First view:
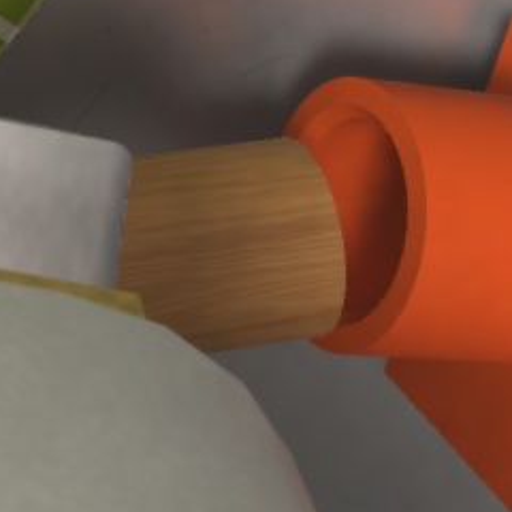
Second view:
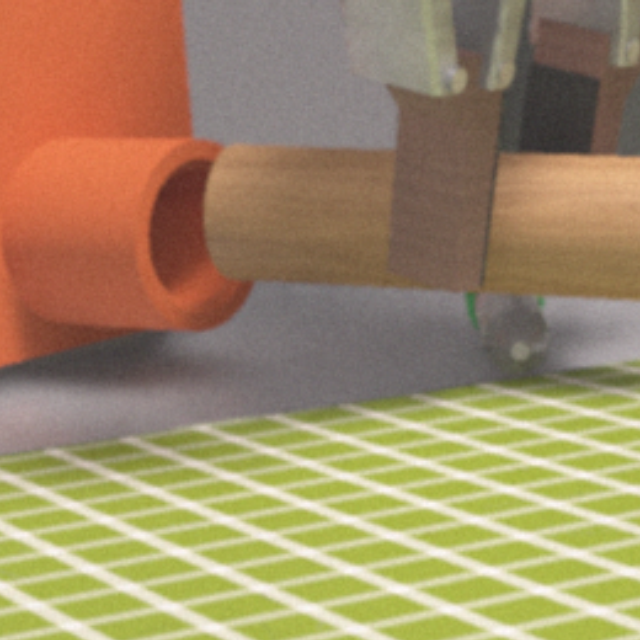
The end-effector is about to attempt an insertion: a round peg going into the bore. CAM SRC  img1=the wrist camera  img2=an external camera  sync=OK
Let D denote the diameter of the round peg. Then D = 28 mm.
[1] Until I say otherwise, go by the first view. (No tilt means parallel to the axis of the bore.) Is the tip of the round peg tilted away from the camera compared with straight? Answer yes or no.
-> no

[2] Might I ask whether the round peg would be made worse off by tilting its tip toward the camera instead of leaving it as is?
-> Yes

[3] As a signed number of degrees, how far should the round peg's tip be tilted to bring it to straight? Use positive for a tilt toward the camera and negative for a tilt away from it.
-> -9°

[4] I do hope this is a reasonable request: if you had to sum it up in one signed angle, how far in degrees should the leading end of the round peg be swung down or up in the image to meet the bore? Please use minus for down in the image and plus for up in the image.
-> -12°

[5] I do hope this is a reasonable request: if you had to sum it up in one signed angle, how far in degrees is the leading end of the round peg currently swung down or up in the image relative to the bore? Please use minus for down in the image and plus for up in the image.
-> +12°

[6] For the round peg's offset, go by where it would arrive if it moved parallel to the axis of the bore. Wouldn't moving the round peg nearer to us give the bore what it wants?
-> No

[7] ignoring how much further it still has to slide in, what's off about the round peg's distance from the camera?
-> it's too close

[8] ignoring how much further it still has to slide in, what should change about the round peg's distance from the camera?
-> make it farther

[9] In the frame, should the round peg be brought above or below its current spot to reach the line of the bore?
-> Above
